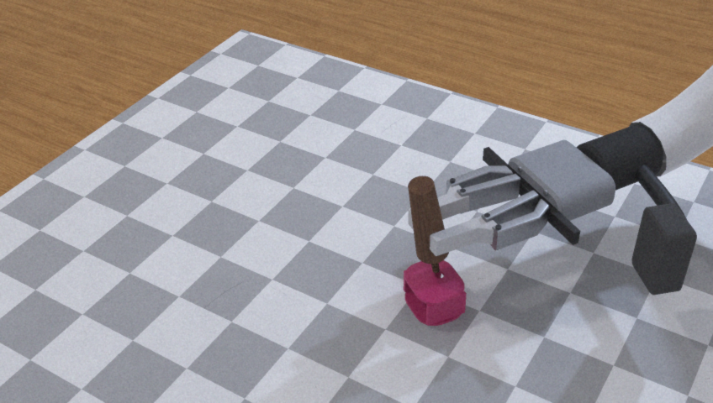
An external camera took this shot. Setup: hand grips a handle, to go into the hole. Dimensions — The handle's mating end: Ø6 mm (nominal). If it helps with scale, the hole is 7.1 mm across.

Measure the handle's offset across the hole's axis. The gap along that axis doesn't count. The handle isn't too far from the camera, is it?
Yes, it is.
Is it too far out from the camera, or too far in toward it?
Too far out from the camera, 3.1 mm.
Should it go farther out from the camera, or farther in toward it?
Farther in toward the camera, 3.1 mm.
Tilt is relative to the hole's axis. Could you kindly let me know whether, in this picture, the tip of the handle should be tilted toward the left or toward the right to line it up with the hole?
The tip should be tilted toward the left.
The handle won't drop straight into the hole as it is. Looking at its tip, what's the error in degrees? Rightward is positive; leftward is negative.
+8°
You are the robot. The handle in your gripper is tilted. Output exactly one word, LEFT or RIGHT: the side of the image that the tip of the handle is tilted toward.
RIGHT
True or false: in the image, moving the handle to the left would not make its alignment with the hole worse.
False
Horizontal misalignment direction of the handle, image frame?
left
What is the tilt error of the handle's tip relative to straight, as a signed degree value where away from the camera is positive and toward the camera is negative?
+7°
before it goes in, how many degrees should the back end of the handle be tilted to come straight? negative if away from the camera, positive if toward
-7°
